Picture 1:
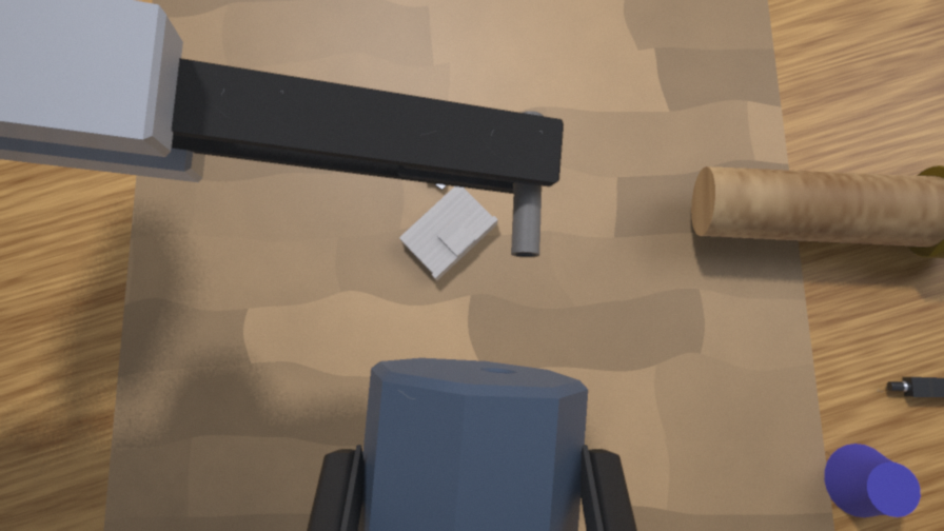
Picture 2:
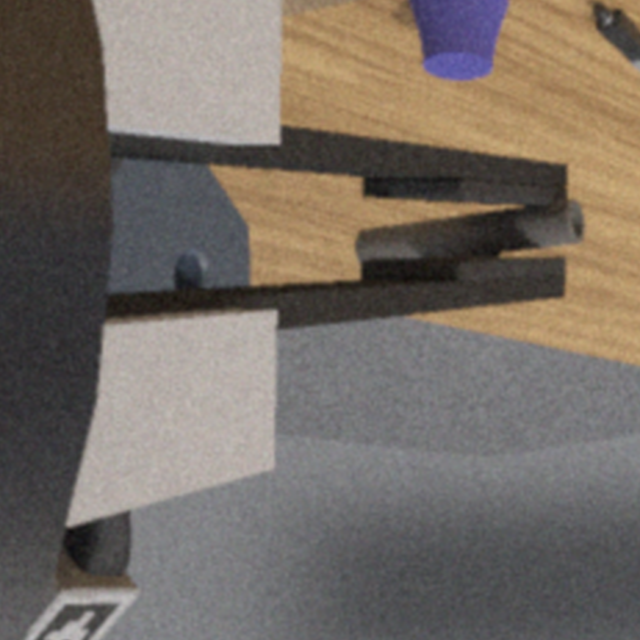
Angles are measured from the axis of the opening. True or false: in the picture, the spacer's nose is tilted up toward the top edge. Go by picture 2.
False
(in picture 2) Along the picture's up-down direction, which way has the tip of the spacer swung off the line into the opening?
Downward
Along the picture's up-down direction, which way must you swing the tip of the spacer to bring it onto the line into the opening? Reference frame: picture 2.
Upward
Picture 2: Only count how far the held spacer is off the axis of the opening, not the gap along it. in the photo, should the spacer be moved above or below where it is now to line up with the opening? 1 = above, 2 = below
2
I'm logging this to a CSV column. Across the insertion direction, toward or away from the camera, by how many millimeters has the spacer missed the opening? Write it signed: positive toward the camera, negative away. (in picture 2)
-4.9
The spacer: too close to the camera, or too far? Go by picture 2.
Too far
